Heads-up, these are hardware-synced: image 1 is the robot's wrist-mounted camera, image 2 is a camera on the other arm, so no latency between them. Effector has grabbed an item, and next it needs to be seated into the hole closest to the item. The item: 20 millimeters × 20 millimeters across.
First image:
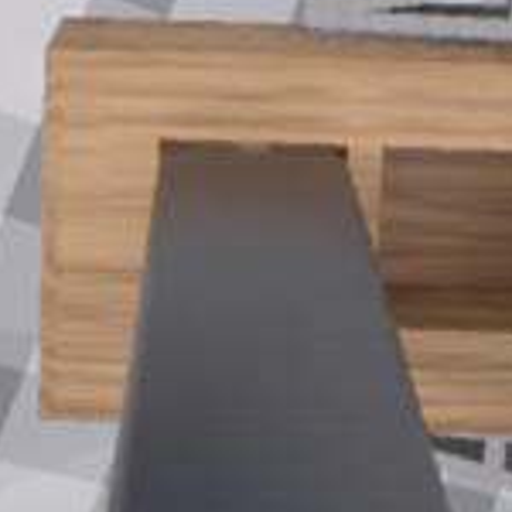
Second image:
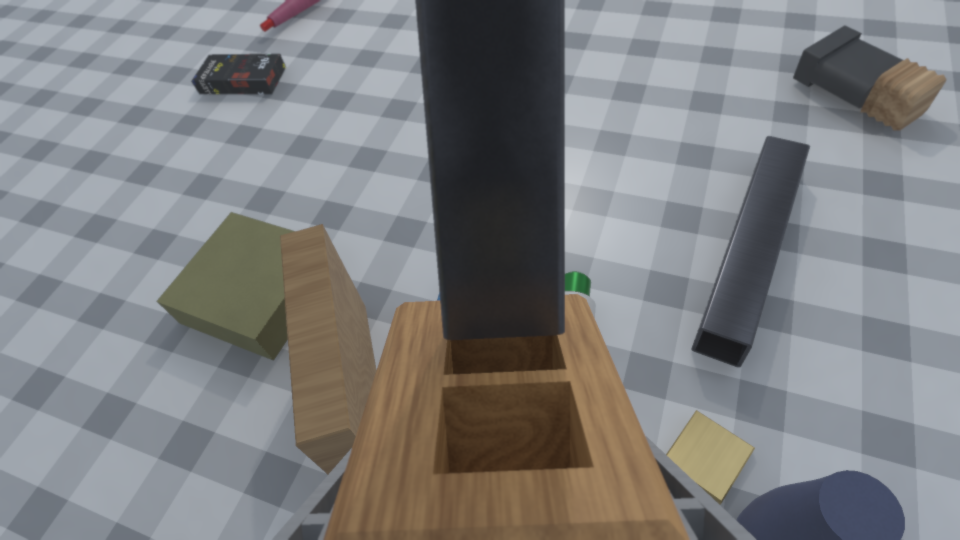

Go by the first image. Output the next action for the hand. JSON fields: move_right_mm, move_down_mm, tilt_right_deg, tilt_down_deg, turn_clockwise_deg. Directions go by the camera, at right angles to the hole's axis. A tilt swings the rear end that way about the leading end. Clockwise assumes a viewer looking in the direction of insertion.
{"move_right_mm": 0.0, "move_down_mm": 0.1, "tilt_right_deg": 0, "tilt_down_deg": 0, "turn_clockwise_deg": 0}
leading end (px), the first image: [251, 247]
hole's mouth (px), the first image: [250, 233]
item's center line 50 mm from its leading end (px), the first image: [259, 403]
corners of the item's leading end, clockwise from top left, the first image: [158, 150], [350, 157], [342, 342], [153, 336]
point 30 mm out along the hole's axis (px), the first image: [254, 312]
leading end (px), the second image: [501, 311]
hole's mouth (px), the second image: [502, 342]
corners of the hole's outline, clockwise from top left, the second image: [449, 320], [552, 316], [566, 369], [443, 375]
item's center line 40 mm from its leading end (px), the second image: [491, 74]
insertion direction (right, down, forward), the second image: [0.05, 0.93, 0.35]
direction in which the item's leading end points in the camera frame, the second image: [0.05, 0.93, 0.35]
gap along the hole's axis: 6 mm
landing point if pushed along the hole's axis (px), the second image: [503, 342]
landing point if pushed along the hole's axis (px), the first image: [250, 232]
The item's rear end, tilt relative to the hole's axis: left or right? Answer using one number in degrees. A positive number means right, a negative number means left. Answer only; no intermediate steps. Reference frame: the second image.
0
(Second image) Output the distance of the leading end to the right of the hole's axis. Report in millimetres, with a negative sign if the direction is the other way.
0
